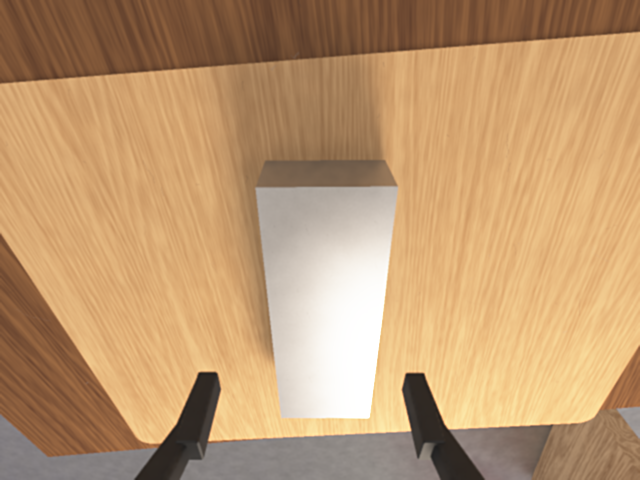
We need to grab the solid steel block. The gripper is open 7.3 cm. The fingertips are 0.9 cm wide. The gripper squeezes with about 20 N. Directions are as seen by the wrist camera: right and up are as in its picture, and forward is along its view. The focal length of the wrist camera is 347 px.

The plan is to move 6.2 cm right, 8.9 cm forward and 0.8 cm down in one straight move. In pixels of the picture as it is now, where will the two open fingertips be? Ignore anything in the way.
(353, 337) and (464, 338)

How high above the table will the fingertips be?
1.1 cm

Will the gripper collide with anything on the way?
Yes.
